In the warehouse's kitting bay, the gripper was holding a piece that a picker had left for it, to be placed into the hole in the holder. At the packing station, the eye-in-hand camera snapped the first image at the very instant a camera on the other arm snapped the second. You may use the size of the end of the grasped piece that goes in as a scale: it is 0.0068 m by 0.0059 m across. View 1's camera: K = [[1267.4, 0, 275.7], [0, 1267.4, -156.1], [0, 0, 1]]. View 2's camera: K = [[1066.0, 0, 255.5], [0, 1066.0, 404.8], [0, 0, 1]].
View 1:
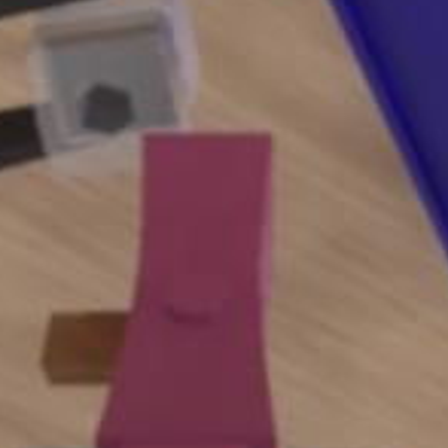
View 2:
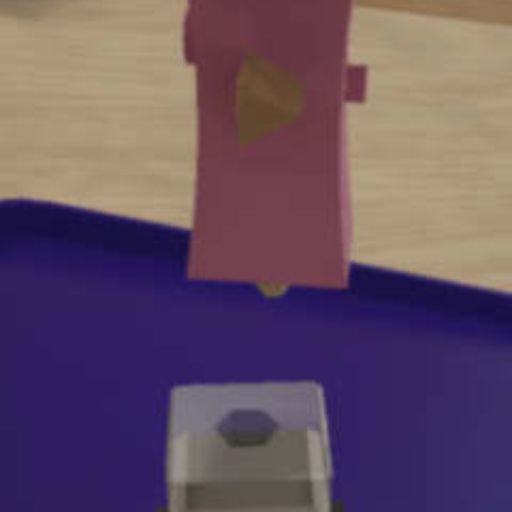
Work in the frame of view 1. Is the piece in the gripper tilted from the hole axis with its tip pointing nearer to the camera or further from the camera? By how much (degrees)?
Nearer, 1°
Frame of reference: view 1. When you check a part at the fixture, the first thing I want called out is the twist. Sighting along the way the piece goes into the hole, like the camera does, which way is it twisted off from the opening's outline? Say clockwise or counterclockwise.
clockwise
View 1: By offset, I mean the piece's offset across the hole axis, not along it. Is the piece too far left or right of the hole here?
right
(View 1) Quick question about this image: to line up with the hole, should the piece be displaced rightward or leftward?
It should be displaced leftward.
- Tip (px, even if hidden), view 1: (211, 171)
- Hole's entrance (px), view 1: (105, 110)
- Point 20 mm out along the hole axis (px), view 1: (79, 210)
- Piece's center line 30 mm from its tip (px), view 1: (198, 363)
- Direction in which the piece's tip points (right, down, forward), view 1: [-0.01, -0.37, 0.93]
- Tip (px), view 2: (272, 291)
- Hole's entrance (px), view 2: (247, 427)
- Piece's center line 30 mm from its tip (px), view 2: (275, 49)
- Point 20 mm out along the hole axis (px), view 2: (243, 285)
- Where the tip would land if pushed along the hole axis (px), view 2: (273, 360)
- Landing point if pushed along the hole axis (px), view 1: (216, 121)
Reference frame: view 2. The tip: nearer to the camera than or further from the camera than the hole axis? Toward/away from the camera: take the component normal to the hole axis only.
Further
